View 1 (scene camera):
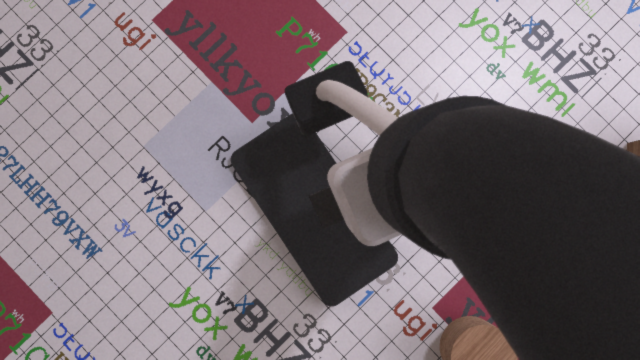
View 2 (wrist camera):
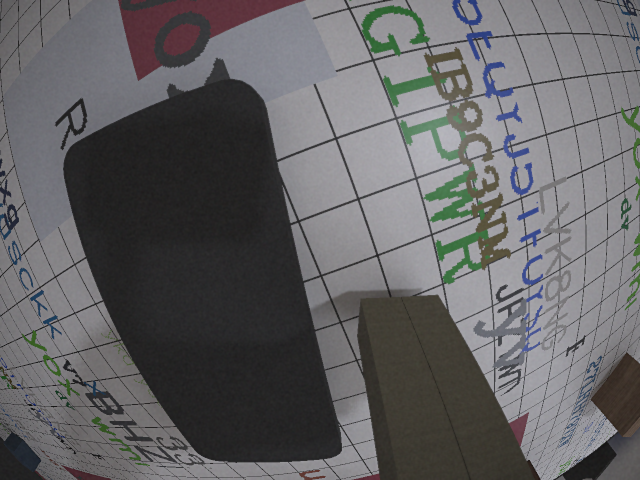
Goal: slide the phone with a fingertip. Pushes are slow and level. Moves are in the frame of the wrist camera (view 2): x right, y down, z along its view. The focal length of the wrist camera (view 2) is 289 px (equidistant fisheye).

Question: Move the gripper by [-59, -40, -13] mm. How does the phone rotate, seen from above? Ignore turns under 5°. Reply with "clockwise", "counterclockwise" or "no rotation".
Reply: counterclockwise

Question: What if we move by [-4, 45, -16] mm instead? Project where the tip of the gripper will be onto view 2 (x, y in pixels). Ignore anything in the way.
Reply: [384, 448]
